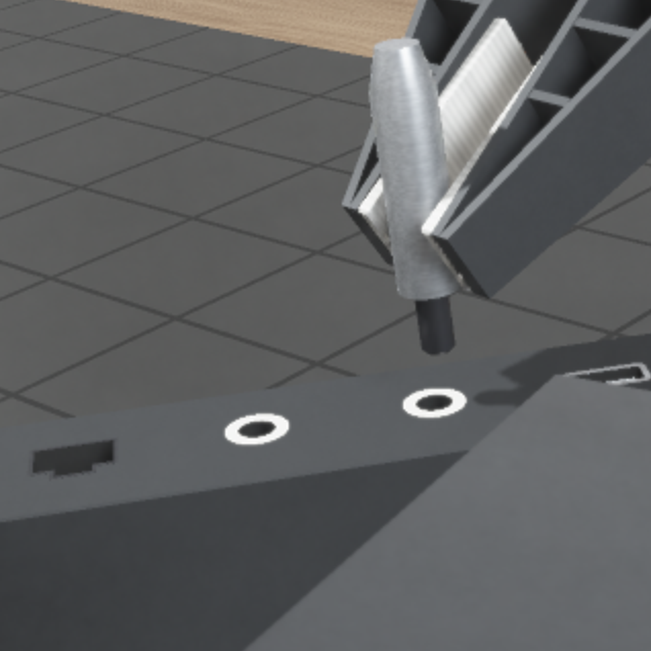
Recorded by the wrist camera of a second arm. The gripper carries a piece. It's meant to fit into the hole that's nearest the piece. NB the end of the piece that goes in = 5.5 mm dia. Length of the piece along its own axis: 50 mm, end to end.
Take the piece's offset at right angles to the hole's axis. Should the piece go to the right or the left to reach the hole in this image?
The left
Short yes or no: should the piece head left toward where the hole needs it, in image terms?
Yes
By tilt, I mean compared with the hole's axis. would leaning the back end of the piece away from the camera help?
no
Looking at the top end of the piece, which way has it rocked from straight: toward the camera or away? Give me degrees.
Away from the camera, 2°
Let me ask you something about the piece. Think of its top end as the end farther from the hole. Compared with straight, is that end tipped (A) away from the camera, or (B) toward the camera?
A
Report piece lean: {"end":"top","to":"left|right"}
{"end":"top","to":"left"}
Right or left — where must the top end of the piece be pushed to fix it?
It must be pushed to the right.
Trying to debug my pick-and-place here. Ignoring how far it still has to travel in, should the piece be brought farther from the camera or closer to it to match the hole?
Closer
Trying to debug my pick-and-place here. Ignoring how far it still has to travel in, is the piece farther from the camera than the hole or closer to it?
Farther
